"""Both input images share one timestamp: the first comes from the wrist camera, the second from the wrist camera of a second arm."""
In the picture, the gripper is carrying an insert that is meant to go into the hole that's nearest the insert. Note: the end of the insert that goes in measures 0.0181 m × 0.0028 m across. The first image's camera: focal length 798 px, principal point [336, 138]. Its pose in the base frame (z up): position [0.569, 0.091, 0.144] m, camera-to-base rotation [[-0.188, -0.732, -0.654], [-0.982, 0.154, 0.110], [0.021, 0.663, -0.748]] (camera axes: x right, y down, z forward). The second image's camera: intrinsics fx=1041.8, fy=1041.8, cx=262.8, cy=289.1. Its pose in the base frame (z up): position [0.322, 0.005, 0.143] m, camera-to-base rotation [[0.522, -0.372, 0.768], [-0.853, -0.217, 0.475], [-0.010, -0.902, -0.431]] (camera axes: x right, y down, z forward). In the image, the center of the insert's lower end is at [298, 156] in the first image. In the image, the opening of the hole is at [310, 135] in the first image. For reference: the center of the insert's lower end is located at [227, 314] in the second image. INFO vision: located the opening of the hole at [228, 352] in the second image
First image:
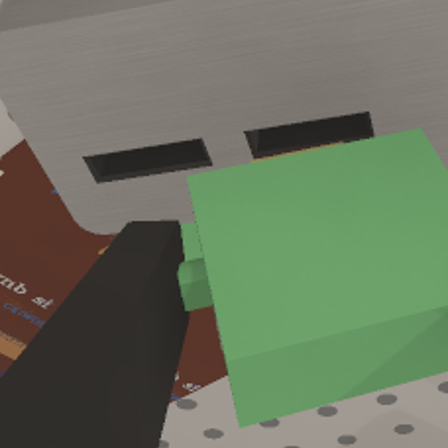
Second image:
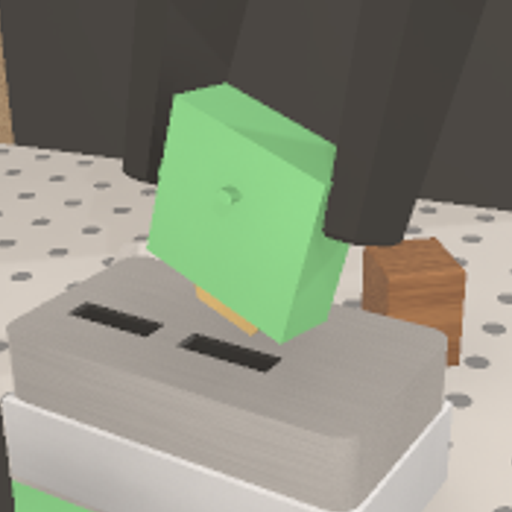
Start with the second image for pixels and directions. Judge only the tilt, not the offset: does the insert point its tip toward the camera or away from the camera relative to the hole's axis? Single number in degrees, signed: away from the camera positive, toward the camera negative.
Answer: 8
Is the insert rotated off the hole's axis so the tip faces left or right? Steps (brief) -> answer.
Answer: Tip at [227, 314]
30 mm back along its center line: [258, 188]
If it were straight, that would be at [223, 176]
The difference has a component of 34.0 px right
At about 5.21 px/mm, that's 34.0 / 5.21 = 6.5 mm
Its tail end leans asin(6.5 / 30) = 13° that way, so its tip points left
Final answer: left
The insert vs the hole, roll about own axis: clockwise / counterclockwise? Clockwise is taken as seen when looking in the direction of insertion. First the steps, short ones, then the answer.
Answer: Across its tip, its midline runs from [201, 295] to [254, 334]
Matched to the hole, that would run from [197, 297] to [258, 331]
So it's rolled about 9° clockwise
Final answer: clockwise
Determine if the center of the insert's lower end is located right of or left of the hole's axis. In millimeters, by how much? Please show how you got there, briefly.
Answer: Tip at [227, 314], hole at [228, 352]
Gap along the axis ≈ 7.3 mm
Pushed straight in, it lands at [228, 345]
Its miss has a component of 0.0 px right
Scale that way ≈ 4.81 px/mm
Offset = 0.0 / 4.81 = 0.0 mm
Final answer: 0.0 mm
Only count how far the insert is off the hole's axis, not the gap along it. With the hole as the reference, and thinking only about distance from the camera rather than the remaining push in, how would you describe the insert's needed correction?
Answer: Closer to the camera
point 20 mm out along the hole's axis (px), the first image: [309, 219]
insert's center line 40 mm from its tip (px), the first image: [372, 344]
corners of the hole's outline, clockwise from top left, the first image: [249, 133], [365, 115], [370, 137], [256, 155]
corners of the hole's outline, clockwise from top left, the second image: [180, 345], [194, 335], [278, 359], [264, 370]
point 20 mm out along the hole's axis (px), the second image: [226, 263]
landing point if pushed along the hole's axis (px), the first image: [298, 127]
